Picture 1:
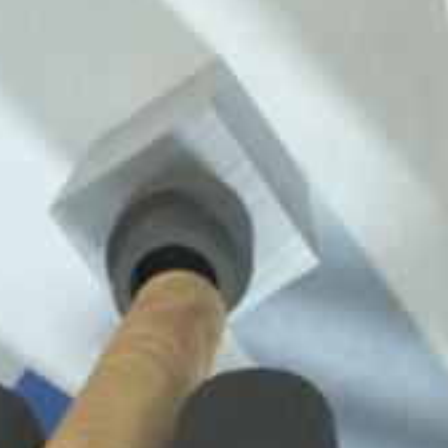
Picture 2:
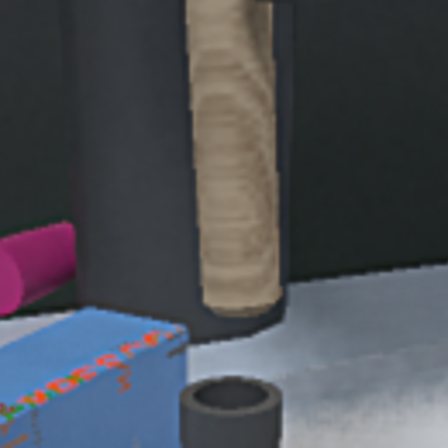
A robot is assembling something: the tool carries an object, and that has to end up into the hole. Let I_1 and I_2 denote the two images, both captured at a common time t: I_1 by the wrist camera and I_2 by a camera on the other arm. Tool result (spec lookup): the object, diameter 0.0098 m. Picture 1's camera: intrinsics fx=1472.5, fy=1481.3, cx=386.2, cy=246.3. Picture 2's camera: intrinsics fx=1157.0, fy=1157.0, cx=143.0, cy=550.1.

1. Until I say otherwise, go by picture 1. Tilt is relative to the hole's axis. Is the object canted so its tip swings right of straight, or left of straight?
Right
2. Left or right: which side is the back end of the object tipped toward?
Left
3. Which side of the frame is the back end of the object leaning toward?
Left
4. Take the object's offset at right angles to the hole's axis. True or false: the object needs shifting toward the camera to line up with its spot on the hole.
False
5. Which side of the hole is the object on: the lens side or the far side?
the lens side
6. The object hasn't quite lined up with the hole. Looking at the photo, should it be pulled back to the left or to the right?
It should be pulled back to the left.
